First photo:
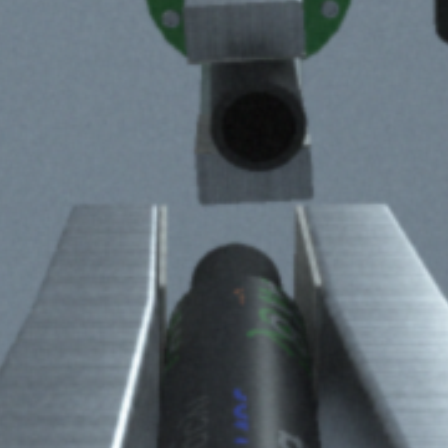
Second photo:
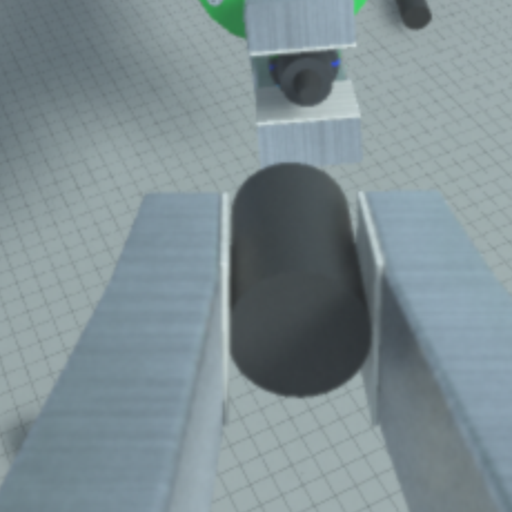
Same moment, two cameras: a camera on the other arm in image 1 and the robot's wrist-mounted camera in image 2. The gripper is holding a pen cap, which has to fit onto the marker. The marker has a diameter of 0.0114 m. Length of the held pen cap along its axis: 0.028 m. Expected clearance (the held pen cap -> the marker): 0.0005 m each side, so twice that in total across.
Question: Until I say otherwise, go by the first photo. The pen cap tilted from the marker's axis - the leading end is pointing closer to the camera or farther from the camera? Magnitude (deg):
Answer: 1 degree closer
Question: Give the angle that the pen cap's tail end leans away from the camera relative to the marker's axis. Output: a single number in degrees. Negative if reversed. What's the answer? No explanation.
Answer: 1
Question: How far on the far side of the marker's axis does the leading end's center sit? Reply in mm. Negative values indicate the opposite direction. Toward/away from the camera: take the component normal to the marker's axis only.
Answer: 6
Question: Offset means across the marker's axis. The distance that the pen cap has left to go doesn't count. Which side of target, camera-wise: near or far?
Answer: Far.
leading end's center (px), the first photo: (258, 127)
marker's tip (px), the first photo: (235, 255)
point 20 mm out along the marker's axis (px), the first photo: (234, 185)
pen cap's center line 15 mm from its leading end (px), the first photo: (255, 97)
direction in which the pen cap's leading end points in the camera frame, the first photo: [-0.04, 0.22, -0.97]
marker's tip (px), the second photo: (309, 95)
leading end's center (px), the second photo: (289, 215)
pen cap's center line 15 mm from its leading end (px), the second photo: (294, 273)
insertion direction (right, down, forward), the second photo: [0.02, -0.27, 0.96]
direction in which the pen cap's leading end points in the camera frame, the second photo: [0.03, -0.29, 0.96]
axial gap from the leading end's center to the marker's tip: 56 mm
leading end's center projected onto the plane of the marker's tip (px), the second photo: (276, 76)
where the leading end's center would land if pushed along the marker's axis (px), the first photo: (270, 301)
